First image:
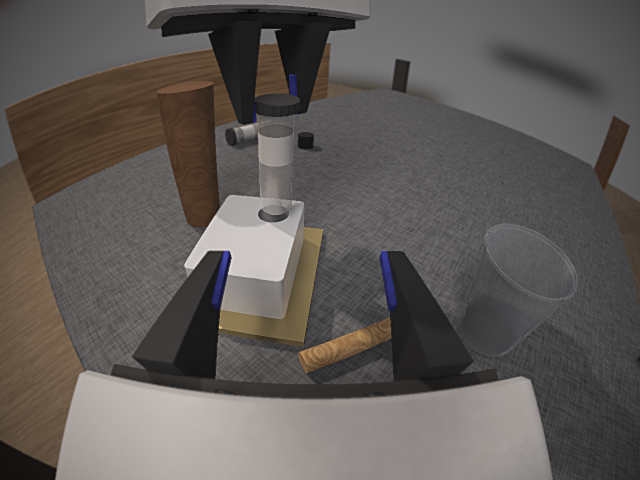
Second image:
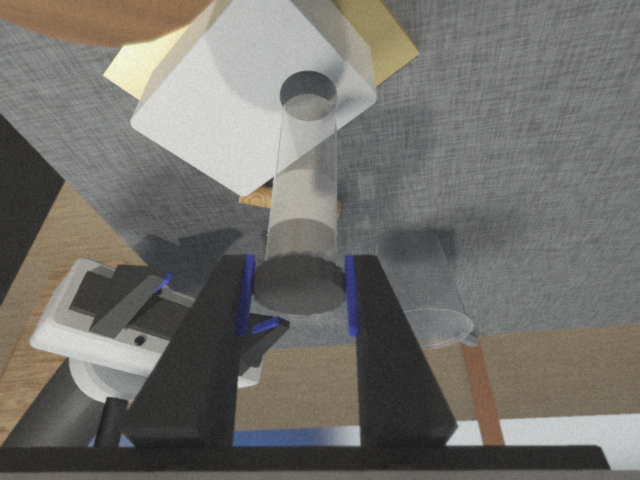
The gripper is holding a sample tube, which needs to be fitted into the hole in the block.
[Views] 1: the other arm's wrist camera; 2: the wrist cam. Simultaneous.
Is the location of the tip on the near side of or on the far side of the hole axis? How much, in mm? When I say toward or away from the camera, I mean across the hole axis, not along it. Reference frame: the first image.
Near side, 2.2 mm

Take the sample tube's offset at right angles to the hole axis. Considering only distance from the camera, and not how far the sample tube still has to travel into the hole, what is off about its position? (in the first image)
It is too close to the camera

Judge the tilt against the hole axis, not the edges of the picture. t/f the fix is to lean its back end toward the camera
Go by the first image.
false

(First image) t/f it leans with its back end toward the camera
true
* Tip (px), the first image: (276, 206)
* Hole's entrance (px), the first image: (273, 213)
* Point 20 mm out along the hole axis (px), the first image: (272, 187)
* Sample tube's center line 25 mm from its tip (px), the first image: (275, 172)
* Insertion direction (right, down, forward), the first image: [-0.06, 0.78, 0.62]
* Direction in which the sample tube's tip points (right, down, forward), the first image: [-0.08, 0.74, 0.67]
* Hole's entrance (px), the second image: (308, 97)
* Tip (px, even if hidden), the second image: (309, 115)
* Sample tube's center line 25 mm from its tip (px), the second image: (306, 167)
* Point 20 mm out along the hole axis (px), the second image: (307, 133)
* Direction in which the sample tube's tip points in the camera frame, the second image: [0.02, -0.84, 0.54]
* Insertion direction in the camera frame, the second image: [0.00, -0.80, 0.59]
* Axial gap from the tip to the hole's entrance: 6.8 mm
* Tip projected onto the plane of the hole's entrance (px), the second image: (309, 104)
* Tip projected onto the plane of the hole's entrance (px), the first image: (276, 215)

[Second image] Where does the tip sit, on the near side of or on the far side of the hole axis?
Far side
